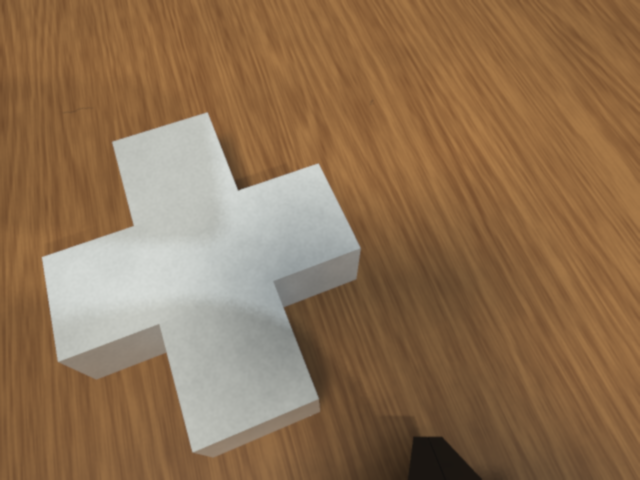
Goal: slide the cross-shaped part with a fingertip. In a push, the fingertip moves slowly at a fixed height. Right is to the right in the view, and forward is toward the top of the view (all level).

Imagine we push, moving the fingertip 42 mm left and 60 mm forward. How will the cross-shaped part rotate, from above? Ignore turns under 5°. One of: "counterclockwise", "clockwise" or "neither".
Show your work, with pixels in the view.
The push goes from [425, 456] to [256, 224].
In the view, it goes mostly up.
The center of mass is at [210, 268]. Projected to the push's height, it's at [214, 277].
The push's line passes right of the center of mass.
Pushing up, right of the center of mass, turns it counterclockwise.
Answer: counterclockwise
